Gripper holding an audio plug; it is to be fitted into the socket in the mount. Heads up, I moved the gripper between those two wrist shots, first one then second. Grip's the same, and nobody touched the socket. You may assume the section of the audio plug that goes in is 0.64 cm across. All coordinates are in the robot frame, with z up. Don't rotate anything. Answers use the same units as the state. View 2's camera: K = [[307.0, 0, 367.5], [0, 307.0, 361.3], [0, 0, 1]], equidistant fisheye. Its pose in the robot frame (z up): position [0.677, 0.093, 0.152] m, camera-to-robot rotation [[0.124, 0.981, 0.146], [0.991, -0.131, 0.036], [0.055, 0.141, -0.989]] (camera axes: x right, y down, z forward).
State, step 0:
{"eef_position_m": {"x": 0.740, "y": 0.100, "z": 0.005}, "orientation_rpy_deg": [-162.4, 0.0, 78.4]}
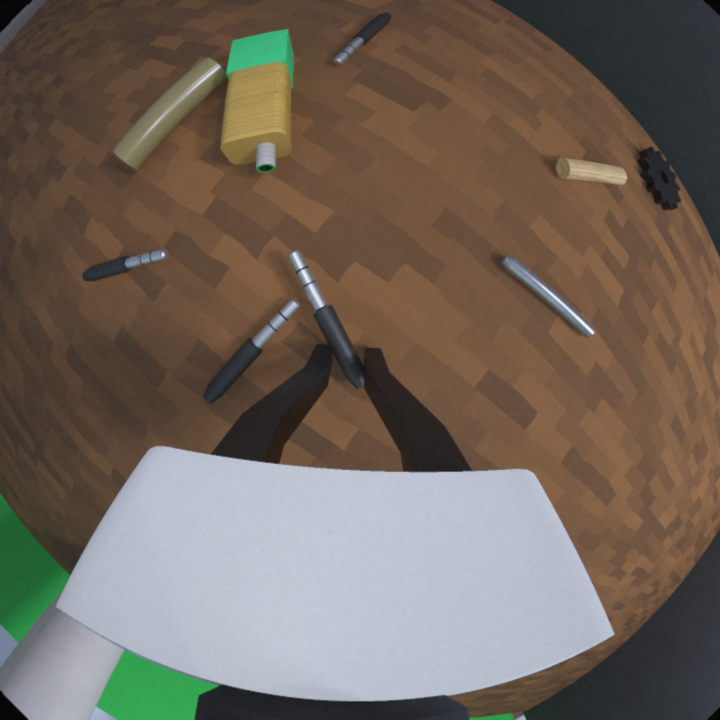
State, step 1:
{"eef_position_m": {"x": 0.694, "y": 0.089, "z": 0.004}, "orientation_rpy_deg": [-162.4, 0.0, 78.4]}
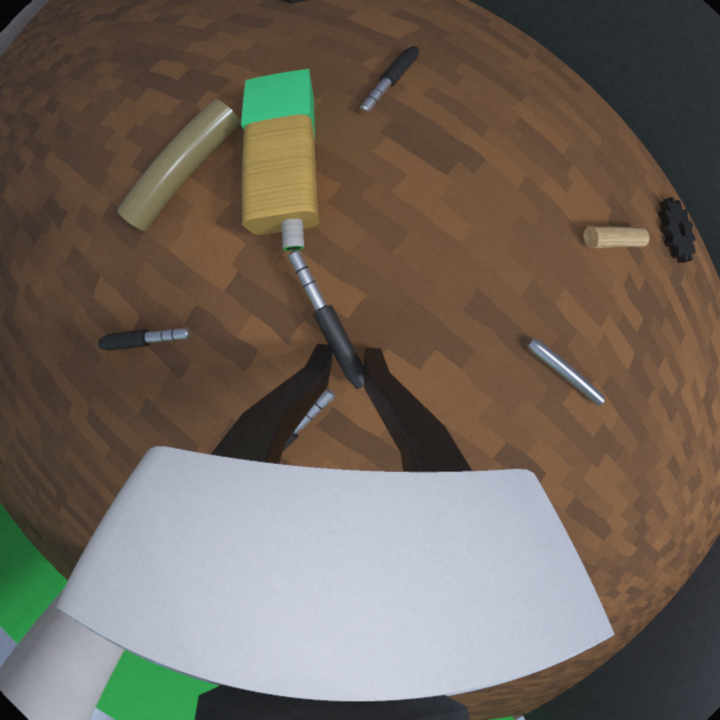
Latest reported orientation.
[-162.4, 0.0, 78.4]
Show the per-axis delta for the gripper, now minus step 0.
{"x": -0.046, "y": -0.011, "z": -0.001}
